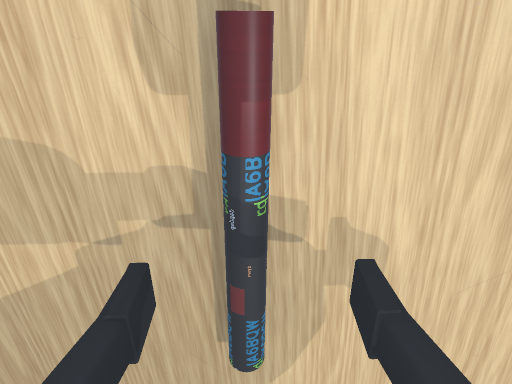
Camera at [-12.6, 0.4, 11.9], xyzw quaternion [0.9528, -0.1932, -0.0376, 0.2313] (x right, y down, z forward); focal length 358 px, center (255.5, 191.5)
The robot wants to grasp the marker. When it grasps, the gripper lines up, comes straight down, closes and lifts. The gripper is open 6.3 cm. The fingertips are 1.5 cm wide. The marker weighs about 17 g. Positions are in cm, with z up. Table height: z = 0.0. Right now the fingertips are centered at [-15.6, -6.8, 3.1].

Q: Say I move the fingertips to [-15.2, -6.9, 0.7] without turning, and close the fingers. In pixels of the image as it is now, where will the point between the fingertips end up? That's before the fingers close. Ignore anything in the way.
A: [261, 239]

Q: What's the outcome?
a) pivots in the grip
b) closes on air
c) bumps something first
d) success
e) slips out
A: d
